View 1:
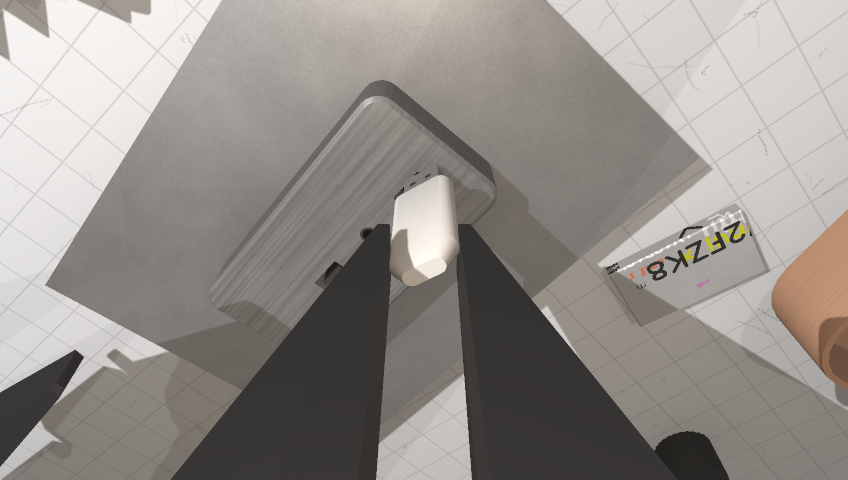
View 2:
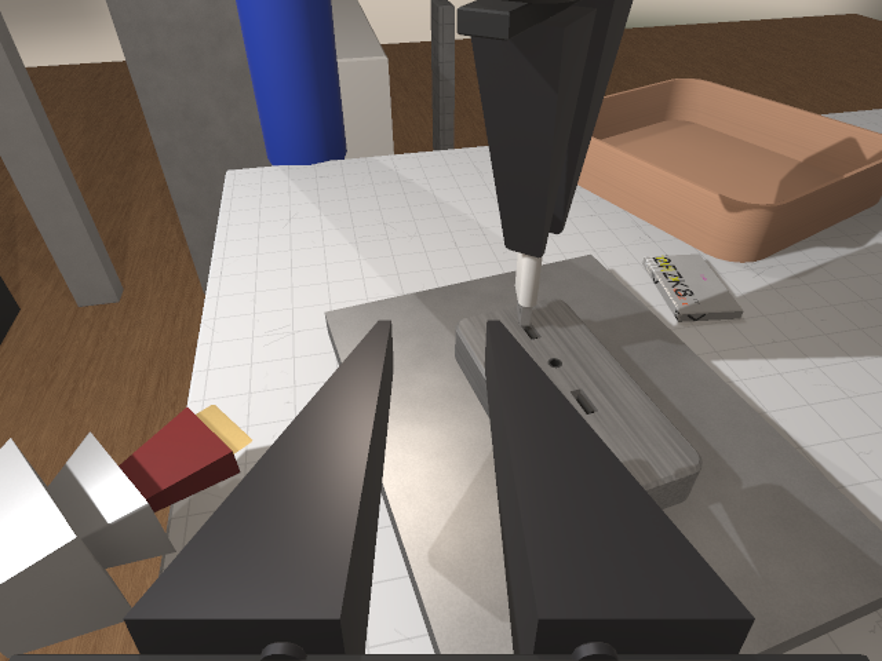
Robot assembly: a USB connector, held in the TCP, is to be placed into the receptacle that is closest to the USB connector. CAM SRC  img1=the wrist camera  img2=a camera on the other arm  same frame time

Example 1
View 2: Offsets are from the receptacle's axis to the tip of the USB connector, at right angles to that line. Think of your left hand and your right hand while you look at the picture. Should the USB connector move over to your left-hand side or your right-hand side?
It should move over to the right-hand side.

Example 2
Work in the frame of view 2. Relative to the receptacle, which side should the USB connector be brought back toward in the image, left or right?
Right

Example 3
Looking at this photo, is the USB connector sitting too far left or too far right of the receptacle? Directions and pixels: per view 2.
It's sitting too far left.

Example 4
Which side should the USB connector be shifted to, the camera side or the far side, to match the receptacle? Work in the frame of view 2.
The camera side, 6 mm.

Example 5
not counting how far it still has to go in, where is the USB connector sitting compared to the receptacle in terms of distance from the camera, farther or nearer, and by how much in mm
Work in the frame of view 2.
farther, 6 mm

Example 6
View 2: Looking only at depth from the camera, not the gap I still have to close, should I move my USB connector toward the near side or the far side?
Toward the near side.

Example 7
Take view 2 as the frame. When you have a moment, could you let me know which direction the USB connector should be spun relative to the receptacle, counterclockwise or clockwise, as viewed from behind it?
Counterclockwise

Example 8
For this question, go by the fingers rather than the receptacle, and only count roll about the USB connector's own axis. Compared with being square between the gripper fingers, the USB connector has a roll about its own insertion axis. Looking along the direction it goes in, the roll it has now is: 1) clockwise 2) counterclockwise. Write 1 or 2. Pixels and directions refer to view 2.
2

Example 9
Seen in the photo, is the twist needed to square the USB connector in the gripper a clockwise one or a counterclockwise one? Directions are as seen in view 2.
It's a clockwise twist.

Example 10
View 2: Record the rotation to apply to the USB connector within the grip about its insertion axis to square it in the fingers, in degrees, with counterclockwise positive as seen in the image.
-31°
